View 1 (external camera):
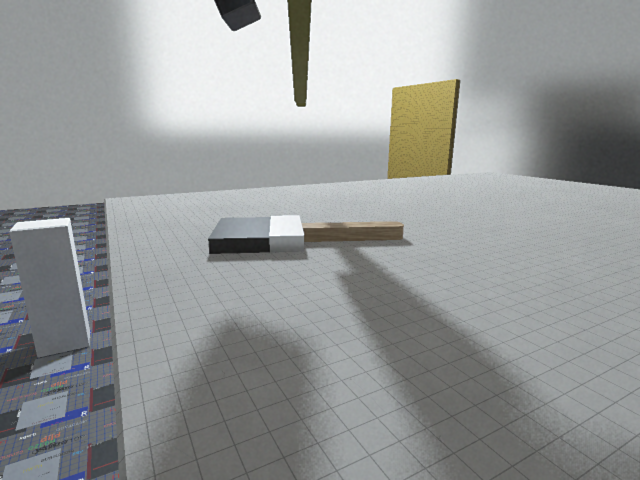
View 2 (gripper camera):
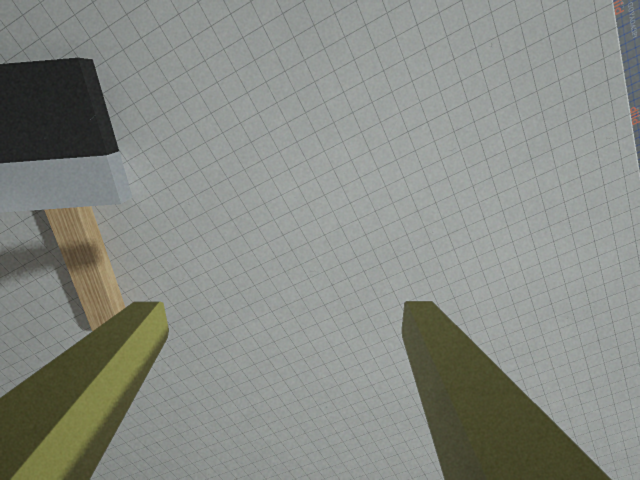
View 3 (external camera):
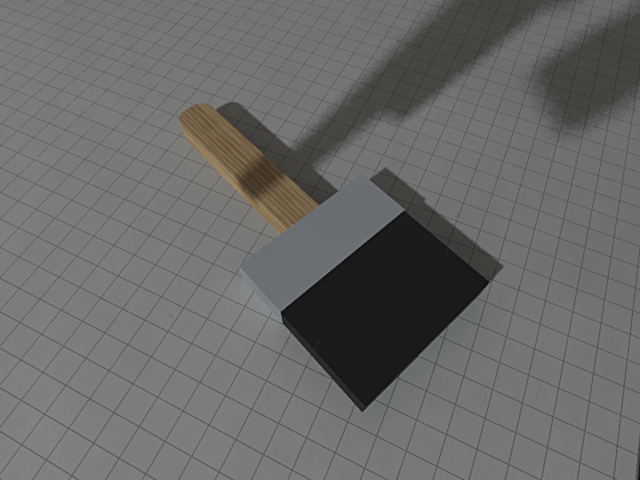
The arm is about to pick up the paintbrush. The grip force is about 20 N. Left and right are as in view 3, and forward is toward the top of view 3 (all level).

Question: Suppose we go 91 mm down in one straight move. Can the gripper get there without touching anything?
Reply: Yes
